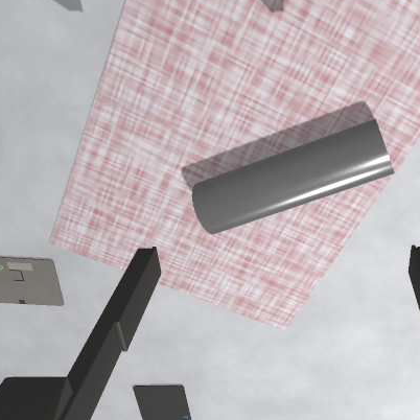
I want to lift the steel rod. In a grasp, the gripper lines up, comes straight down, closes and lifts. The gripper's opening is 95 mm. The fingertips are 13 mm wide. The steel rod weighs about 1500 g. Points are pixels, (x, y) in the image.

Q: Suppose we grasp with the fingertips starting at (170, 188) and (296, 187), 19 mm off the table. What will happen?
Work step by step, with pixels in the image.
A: Way in: a finger hits the steel rod at (296, 195).
Answer: A finger hits the steel rod on the way in.
